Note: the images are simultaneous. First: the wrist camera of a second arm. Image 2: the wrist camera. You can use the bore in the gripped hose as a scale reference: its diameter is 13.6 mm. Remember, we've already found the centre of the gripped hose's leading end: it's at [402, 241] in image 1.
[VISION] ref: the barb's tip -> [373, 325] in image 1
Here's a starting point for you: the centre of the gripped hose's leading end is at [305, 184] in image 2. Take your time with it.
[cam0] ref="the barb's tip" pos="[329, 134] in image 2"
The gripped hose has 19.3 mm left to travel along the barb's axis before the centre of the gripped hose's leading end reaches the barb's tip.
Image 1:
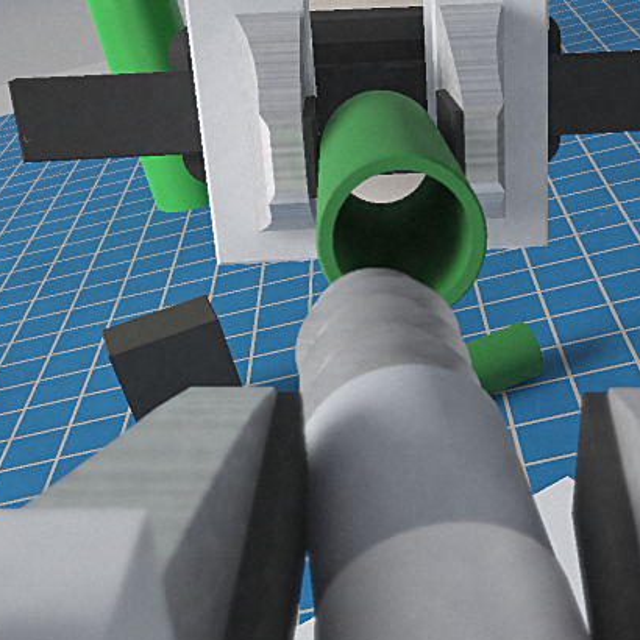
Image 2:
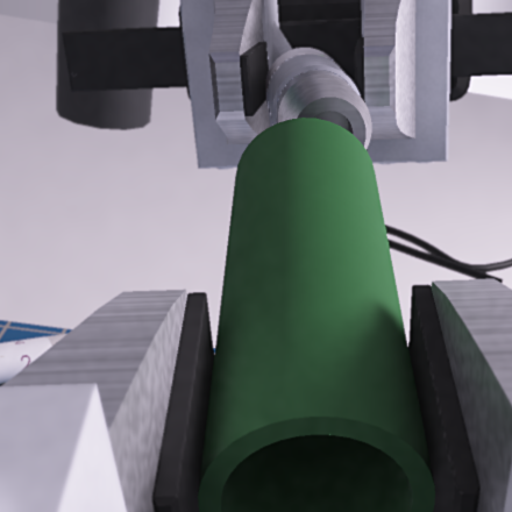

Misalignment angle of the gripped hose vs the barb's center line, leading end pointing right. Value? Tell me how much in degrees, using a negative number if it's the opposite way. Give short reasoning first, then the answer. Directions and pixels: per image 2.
Leading end at [305, 184]
50 mm back along its center line: [316, 491]
If it were straight, that would be at [366, 368]
The difference has a component of 46.2 px left
At about 14.38 px/mm, that's 46.2 / 14.38 = 3.2 mm
Its tail end leans asin(3.2 / 50) = 4° that way, so its leading end points right
Answer: 4
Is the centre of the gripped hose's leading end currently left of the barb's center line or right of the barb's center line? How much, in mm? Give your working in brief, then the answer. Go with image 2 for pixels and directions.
Leading end at [305, 184], barb at [329, 134]
Gap along the axis ≈ 19.3 mm
Pushed straight on, it lands at [294, 151]
Its miss has a component of 35.2 px left
Scale that way ≈ 7.09 px/mm
Offset = 35.2 / 7.09 = 5.0 mm
Answer: left, 5.0 mm
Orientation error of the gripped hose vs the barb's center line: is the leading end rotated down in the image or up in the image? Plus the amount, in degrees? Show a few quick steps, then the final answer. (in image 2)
Leading end at [305, 184]
50 mm back along its center line: [316, 491]
If it were straight, that would be at [366, 368]
The difference has a component of 129.4 px down in the image
At about 12.49 px/mm, that's 129.4 / 12.49 = 10.4 mm
Its tail end leans asin(10.4 / 50) = 12° that way, so its leading end points up in the image
Answer: up, 12 degrees
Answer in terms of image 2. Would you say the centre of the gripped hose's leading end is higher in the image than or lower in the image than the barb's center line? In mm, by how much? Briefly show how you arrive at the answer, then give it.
Leading end at [305, 184], barb at [329, 134]
Gap along the axis ≈ 19.3 mm
Pushed straight on, it lands at [294, 151]
Its miss has a component of 15.3 px down in the image
Scale that way ≈ 7.19 px/mm
Offset = 15.3 / 7.19 = 2.1 mm
Answer: lower, 2.1 mm
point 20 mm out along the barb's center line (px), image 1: [348, 223]
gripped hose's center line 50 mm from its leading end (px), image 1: [381, 155]
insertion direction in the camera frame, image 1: [0.17, 0.59, -0.79]
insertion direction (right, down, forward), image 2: [-0.10, -0.42, 0.90]
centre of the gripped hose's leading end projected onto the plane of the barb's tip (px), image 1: [434, 340]
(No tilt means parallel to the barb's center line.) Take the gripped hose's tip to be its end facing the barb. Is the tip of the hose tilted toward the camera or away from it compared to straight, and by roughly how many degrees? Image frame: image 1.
Toward the camera, 12°
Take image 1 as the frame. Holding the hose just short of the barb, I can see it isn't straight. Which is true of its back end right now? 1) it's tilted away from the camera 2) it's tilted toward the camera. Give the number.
1
